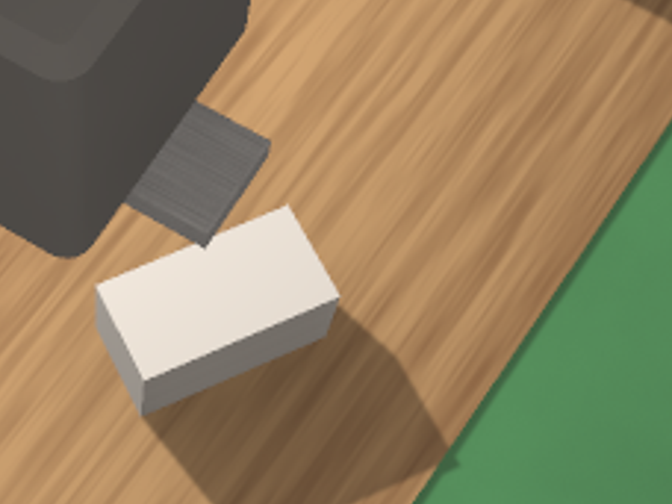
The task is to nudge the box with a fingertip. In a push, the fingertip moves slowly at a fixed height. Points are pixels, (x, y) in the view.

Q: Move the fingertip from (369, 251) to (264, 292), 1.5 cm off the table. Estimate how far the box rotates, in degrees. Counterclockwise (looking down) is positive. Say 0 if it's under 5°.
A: 0

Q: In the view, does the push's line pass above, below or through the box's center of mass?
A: Through it

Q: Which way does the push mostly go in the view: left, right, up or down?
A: left
